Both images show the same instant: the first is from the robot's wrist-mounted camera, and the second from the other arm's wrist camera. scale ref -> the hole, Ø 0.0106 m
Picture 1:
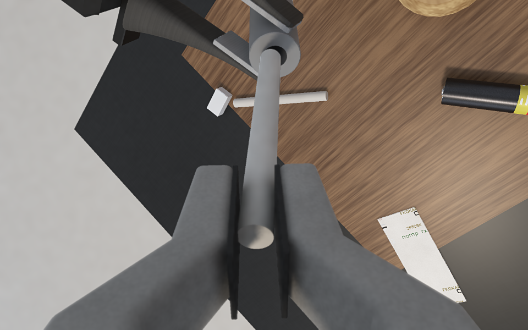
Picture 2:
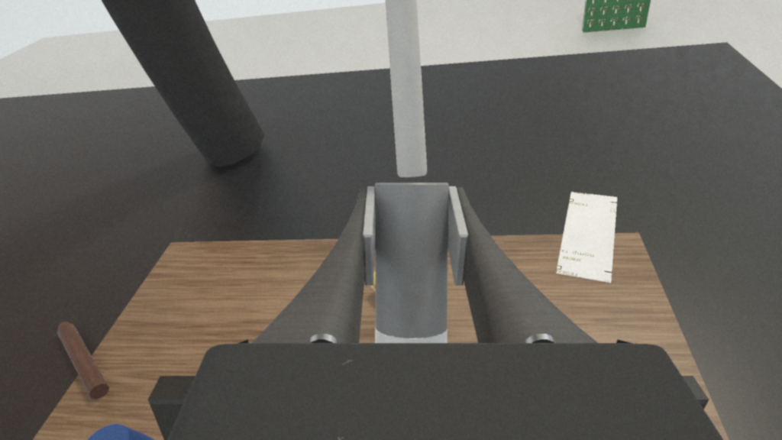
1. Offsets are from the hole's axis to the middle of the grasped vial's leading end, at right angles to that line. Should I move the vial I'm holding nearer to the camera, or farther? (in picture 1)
I should move it farther.
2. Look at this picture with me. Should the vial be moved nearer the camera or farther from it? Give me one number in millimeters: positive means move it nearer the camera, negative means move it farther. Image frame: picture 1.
-0.9 mm
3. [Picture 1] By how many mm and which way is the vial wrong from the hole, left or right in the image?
1.9 mm left
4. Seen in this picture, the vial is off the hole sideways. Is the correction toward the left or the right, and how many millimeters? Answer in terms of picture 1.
Toward the right, 1.9 mm
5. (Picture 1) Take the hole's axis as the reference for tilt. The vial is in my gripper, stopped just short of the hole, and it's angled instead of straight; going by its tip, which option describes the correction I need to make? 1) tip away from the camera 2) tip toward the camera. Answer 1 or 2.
2
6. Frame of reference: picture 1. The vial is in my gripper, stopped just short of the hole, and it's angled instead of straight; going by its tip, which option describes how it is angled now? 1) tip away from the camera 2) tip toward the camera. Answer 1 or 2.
1
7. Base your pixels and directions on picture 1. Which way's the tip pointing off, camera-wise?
Away from the camera.
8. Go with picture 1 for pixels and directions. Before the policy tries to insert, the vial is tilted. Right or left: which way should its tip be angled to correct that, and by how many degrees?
Left, 3 degrees
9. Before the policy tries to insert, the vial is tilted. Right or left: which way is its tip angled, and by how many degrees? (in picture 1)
Right, 3 degrees
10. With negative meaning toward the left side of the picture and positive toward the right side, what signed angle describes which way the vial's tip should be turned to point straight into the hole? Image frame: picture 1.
-3°
